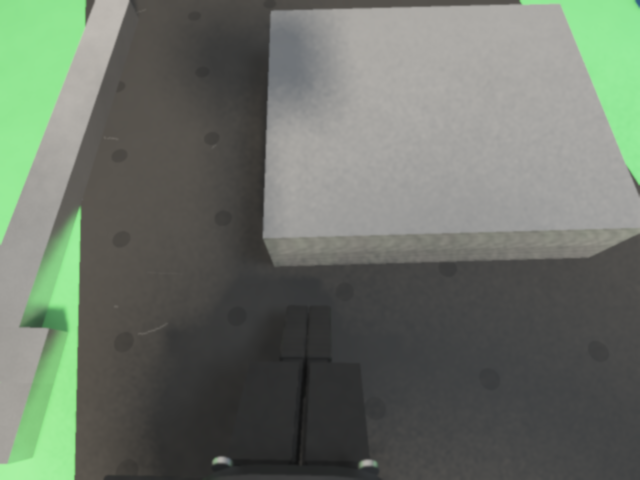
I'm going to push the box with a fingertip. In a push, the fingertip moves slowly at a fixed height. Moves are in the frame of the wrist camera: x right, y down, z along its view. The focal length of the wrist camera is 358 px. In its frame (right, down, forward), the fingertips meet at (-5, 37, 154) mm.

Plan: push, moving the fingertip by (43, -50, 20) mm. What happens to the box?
It slides along with almost no turn.

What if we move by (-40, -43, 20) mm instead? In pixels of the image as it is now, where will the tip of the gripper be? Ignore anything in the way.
(227, 226)
